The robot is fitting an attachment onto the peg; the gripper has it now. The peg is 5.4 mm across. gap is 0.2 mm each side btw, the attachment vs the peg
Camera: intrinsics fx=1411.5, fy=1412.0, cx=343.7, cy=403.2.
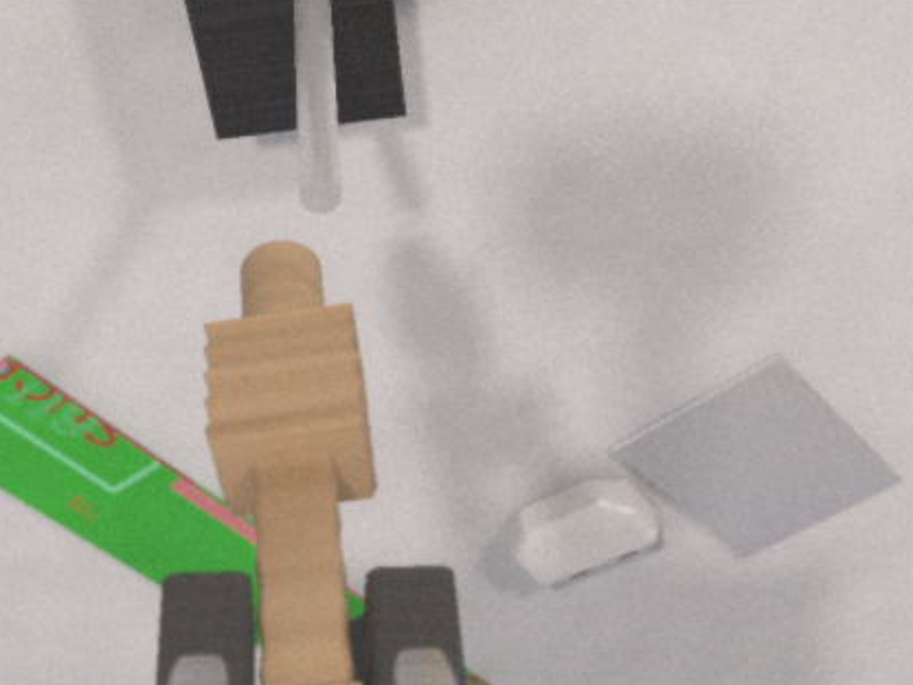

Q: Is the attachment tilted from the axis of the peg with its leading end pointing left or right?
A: left
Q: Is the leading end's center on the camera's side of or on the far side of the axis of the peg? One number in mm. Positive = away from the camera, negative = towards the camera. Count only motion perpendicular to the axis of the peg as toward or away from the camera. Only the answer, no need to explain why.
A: -3
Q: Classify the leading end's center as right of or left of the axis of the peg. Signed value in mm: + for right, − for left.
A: -5
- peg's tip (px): (320, 196)
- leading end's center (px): (280, 269)
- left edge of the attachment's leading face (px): (240, 271)
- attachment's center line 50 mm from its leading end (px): (304, 628)
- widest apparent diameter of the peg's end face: 43 px
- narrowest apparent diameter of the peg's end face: 34 px
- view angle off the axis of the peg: 39°
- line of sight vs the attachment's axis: 41°
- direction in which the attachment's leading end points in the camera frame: [-0.08, -0.73, 0.68]
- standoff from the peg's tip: 17 mm
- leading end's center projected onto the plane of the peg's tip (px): (279, 176)
